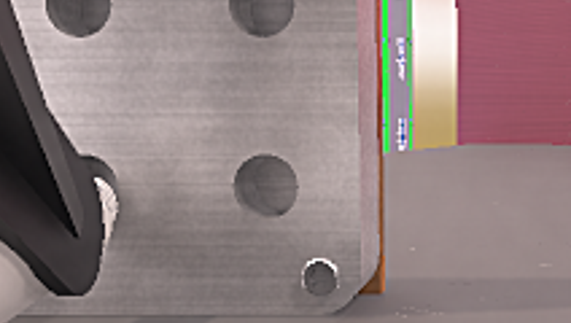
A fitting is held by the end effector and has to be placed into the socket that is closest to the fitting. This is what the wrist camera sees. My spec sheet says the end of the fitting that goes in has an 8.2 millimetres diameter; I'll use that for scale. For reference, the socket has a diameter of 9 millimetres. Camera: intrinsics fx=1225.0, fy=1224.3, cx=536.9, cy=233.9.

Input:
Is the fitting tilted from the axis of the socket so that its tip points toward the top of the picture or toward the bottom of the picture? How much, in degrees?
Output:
Unclear from this view: somewhere between 18° up and 10° down. A closer look or another angle would help.
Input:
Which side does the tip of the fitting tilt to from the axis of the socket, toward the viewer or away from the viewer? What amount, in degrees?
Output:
Hard to tell from this view: probably between 7° toward and 22° away. I'd look again from closer, or from another side.
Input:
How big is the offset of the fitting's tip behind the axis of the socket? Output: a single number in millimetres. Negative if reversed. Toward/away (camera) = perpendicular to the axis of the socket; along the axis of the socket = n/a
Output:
-0.8
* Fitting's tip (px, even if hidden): [87, 205]
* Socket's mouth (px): [85, 187]
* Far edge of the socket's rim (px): [54, 193]
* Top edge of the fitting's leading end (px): [79, 177]
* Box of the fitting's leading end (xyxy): [57, 176, 116, 233]
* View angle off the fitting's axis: 18°
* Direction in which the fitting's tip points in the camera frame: [-0.06, -0.15, 0.99]
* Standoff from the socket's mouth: 3.2 mm
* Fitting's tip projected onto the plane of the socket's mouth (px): [95, 203]
